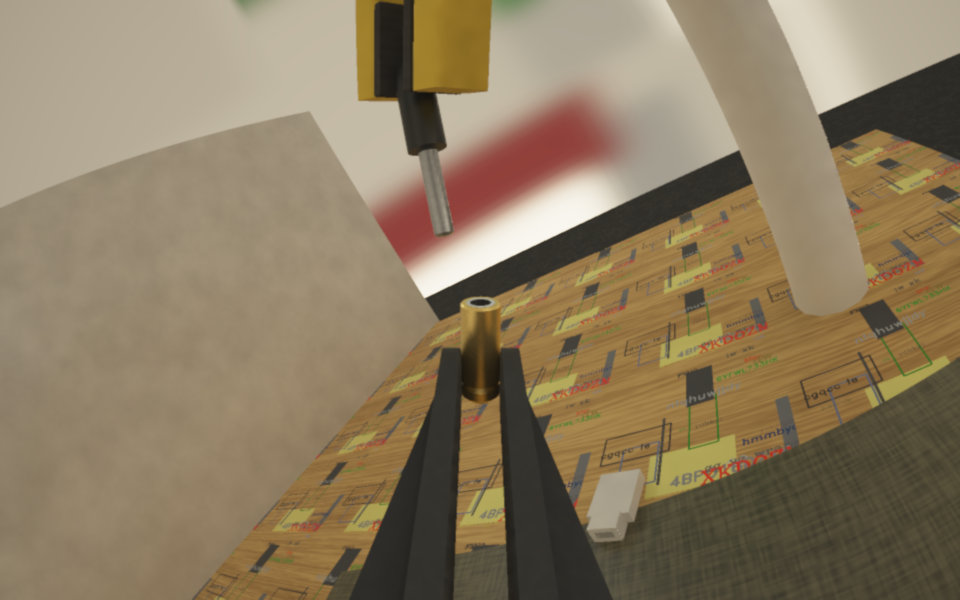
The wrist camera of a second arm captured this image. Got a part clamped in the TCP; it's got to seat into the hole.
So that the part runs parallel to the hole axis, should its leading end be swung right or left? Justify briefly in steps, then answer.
Leading end at (444,236)
30 mm back along its center line: (416,96)
If it were straight, that would be at (443,82)
The difference has a component of 29.3 px left
At about 5.07 px/mm, that's 29.3 / 5.07 = 5.8 mm
Its rear end leans asin(5.8 / 30) = 11° that way, so its leading end points right
Answer: left
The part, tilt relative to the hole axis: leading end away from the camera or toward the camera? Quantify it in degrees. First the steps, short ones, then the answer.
If it were straight, the part would be seen about 79° from end-on
It's seen about 96° from end-on
Its rear end leans 96 - 79 = 17° away from the camera, so its leading end points toward the camera
Answer: 17° toward
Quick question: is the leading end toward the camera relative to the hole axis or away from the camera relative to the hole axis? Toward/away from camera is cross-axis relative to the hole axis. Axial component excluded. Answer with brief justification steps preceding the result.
Leading end at (444,236), hole at (480,302)
Gap along the axis ≈ 16.1 mm
Pushed straight in, it lands at (446,313)
Its miss has a component of 10.2 px toward the camera
Scale that way ≈ 1.61 px/mm
Offset = 10.2 / 1.61 = 6.3 mm
Answer: toward
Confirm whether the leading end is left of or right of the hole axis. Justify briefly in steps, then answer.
Leading end at (444,236), hole at (480,302)
Gap along the axis ≈ 16.1 mm
Pushed straight in, it lands at (446,313)
Its miss has a component of 34.1 px left
Scale that way ≈ 4.71 px/mm
Offset = 34.1 / 4.71 = 7.2 mm
Answer: left
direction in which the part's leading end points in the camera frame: [0.20, 0.98, 0.05]
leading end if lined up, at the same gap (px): (480,229)
